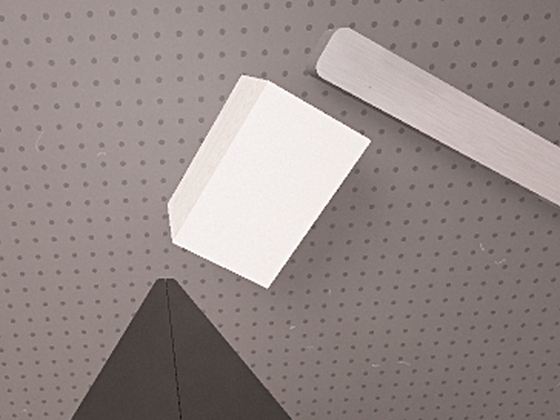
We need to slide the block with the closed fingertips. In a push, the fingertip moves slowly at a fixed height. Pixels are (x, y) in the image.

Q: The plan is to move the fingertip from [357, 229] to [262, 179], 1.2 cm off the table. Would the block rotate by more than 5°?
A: No.

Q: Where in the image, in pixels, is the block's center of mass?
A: [254, 177]
